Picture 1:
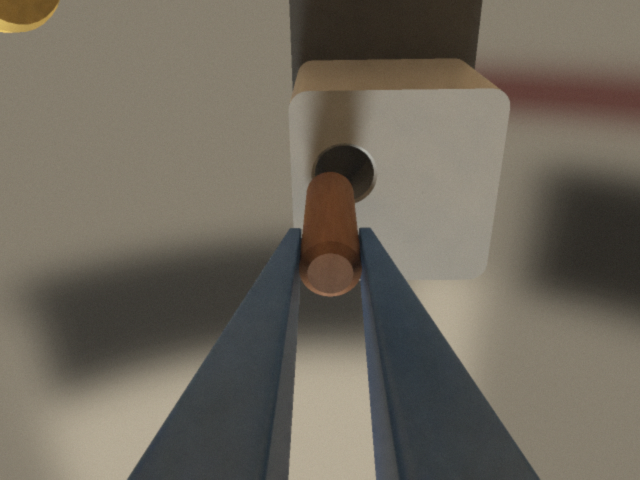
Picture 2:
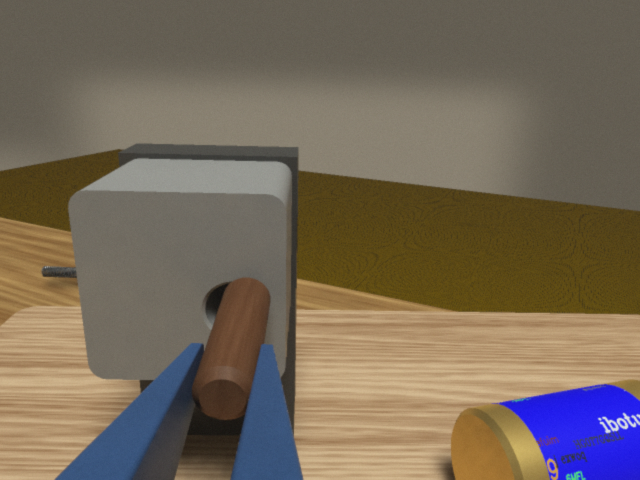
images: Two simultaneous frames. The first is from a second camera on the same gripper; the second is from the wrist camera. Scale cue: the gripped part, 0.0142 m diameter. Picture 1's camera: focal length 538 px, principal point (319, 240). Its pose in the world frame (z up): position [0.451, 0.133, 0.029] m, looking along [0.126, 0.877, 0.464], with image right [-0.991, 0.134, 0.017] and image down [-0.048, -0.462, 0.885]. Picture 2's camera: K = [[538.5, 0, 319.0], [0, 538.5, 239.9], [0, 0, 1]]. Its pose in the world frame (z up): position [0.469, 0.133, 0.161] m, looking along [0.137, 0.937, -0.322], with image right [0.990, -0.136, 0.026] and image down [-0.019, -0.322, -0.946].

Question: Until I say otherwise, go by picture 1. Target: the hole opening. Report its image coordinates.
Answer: (344, 175)
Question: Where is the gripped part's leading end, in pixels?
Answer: (329, 192)
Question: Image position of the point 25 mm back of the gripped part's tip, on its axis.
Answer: (330, 226)
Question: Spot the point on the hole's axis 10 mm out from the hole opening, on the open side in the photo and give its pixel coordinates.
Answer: (345, 187)
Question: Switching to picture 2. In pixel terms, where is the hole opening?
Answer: (233, 311)
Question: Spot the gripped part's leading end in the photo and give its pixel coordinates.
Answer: (247, 295)
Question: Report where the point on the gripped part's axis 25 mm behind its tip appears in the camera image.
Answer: (237, 338)
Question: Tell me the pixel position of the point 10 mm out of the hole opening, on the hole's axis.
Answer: (229, 326)
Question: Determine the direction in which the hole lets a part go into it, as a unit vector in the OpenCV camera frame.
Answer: [-0.02, -0.32, 0.95]
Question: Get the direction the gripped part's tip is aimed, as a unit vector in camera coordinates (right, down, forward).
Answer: [-0.02, -0.35, 0.94]
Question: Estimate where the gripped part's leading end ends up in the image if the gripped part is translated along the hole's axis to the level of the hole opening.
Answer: (247, 295)
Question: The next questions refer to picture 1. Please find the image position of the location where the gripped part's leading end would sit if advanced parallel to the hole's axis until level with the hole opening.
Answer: (329, 191)
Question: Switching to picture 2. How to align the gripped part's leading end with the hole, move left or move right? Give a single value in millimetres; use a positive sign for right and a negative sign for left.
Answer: -2.8
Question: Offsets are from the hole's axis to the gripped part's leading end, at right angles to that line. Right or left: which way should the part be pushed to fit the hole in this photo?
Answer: It should be pushed to the left.
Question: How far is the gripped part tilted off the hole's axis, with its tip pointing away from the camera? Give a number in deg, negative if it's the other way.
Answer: -1
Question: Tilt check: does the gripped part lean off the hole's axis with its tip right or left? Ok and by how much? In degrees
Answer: 0°
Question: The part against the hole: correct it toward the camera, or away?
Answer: away
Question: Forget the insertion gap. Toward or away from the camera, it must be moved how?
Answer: Away from the camera
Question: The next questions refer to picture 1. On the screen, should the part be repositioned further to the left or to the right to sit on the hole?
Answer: It should be repositioned further to the right.
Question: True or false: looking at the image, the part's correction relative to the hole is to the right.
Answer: True
